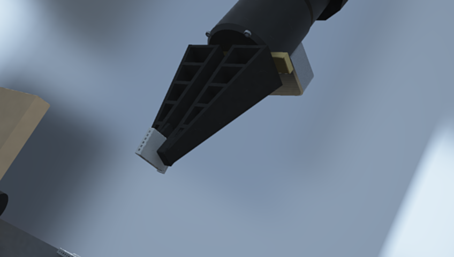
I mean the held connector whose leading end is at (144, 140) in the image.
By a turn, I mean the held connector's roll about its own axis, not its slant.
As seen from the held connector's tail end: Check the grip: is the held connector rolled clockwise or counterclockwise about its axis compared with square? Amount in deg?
Counterclockwise, 7°
